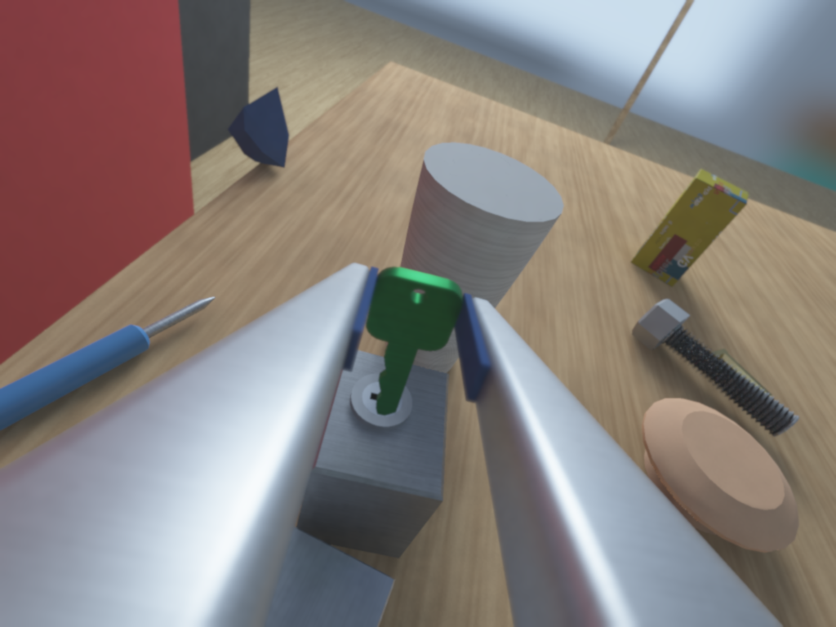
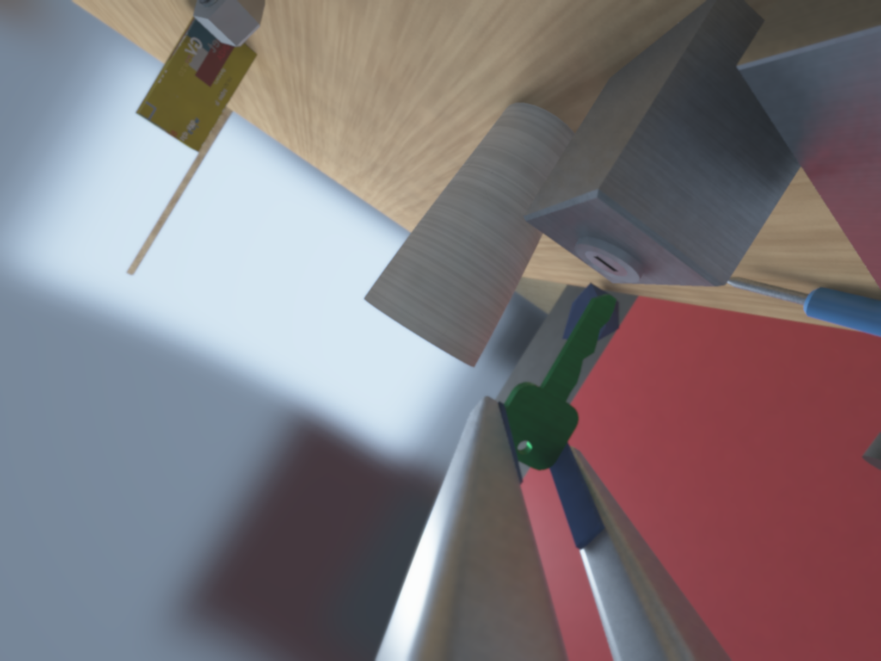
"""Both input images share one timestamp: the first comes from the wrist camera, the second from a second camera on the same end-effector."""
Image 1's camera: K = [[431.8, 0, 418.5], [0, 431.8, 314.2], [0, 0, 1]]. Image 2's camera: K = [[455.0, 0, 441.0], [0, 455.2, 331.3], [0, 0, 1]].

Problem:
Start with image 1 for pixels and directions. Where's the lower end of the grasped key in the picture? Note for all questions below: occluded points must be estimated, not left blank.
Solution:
[381, 411]
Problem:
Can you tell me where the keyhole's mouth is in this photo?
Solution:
[382, 398]
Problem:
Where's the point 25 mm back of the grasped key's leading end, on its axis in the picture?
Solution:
[398, 358]
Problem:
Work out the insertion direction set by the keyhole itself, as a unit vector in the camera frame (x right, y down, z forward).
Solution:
[-0.28, 0.70, 0.66]
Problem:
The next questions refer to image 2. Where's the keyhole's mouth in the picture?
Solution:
[605, 263]
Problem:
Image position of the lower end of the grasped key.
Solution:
[610, 296]
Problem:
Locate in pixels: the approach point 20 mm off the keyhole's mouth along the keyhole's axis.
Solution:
[571, 319]
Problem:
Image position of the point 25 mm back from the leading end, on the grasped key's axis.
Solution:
[565, 373]
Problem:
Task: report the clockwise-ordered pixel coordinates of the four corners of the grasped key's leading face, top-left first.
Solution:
[605, 293], [609, 294], [616, 298], [611, 298]
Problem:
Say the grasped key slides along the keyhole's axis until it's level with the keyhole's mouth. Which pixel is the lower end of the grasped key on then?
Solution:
[631, 264]
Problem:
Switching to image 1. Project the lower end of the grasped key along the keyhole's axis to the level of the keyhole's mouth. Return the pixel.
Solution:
[374, 429]
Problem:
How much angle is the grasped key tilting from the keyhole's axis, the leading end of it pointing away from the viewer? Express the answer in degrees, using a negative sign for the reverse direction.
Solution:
-1.0
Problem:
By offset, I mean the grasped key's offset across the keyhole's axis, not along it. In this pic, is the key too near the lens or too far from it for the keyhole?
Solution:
Too near
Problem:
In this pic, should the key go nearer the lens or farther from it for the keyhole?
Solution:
Farther
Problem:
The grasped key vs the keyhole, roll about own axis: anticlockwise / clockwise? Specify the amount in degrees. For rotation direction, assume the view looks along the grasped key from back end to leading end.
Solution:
0.0°
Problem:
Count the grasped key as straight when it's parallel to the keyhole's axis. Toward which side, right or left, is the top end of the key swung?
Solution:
left
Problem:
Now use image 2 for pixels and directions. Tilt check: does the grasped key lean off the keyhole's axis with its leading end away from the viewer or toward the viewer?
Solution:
Toward
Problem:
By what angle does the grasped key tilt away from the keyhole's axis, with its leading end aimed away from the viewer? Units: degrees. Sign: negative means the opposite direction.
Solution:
-2.4
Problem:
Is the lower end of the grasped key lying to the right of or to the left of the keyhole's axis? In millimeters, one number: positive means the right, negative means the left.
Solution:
6.1
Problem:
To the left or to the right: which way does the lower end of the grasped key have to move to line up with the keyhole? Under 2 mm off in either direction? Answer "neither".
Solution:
Left
